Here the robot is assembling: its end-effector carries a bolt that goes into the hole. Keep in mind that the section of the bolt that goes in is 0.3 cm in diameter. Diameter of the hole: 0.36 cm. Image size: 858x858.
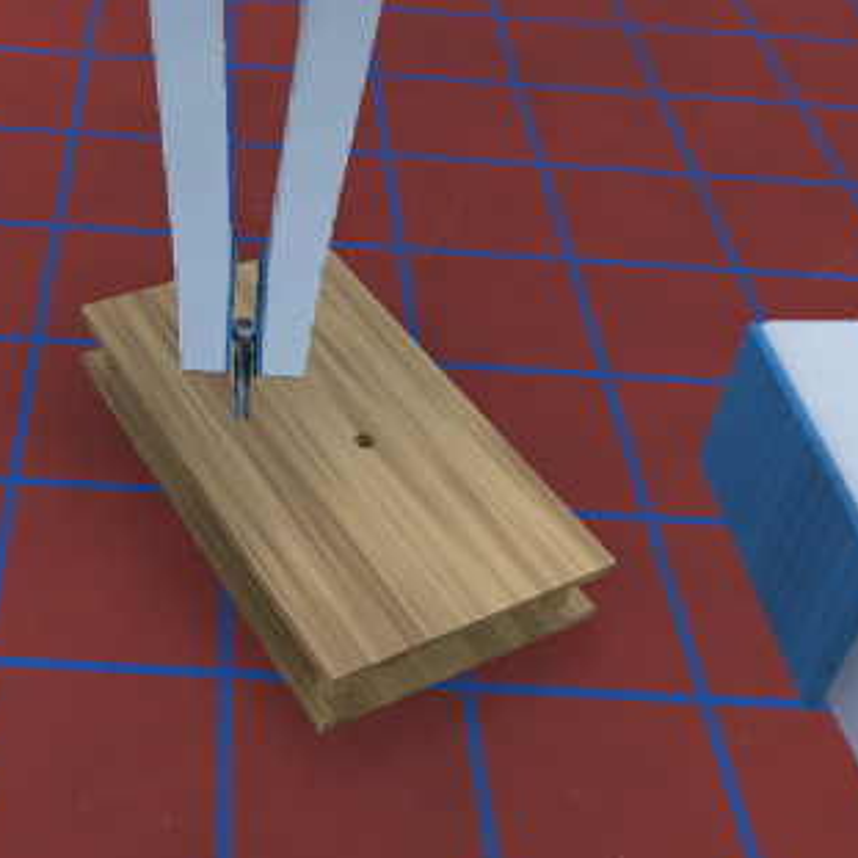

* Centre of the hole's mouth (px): (364,439)
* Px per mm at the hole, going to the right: 5.3
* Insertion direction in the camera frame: [-0.06, 0.70, 0.71]
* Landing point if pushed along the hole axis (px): (235,456)
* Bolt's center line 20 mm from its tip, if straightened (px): (250,331)
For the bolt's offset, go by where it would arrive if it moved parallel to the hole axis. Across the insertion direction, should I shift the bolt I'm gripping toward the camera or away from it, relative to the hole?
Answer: I should shift it away from the camera.
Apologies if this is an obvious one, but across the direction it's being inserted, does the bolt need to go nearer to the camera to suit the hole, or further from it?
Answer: further
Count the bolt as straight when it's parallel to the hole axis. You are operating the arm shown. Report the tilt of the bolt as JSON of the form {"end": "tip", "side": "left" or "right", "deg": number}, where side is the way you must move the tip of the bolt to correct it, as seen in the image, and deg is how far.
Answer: {"end": "tip", "side": "left", "deg": 3}
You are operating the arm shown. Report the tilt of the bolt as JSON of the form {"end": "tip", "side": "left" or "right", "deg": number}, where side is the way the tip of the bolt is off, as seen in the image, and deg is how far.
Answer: {"end": "tip", "side": "right", "deg": 3}
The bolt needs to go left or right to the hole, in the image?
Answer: Right
